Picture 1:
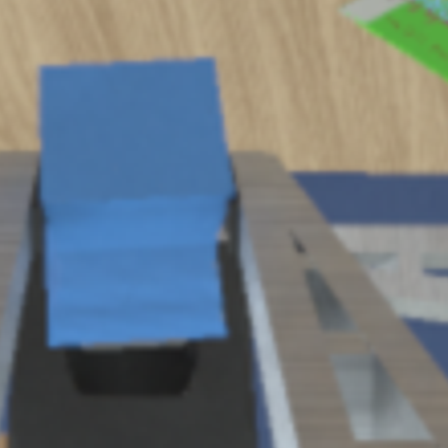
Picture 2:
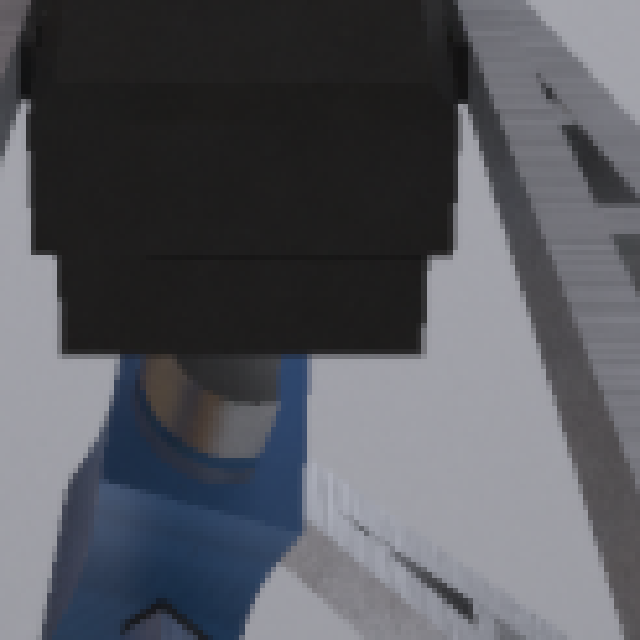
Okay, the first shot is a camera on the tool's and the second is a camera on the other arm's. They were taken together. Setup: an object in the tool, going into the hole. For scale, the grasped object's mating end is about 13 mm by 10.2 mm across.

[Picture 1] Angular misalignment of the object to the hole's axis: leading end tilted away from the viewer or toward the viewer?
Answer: Toward

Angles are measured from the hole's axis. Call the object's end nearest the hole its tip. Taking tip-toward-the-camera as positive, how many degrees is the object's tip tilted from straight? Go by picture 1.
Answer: 15 degrees

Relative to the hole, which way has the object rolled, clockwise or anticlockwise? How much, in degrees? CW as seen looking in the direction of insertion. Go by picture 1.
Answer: Anticlockwise, 4°

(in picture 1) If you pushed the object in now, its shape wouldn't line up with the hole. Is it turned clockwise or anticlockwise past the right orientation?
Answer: It's turned anticlockwise past it.
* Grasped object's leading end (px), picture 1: (132, 315)
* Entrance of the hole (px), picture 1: (132, 352)
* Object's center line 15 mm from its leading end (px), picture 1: (132, 226)
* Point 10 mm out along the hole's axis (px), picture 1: (132, 323)
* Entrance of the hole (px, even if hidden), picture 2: (242, 222)
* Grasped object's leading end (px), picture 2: (238, 336)
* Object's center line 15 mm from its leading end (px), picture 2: (189, 471)
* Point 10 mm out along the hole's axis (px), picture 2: (242, 322)
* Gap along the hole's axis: 11.4 mm
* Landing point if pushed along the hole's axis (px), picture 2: (238, 223)
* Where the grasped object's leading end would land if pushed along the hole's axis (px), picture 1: (132, 349)
